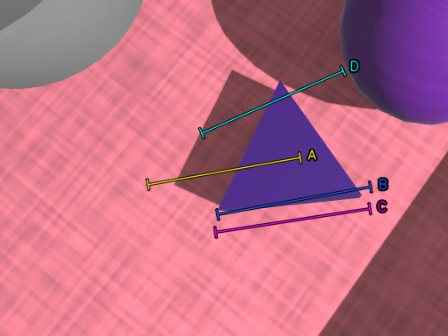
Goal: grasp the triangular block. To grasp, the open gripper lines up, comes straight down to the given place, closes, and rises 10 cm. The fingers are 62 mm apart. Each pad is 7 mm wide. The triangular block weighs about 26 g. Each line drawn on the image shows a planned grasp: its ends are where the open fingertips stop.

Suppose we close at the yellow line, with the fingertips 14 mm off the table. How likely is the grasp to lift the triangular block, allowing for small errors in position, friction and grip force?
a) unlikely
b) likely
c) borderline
a
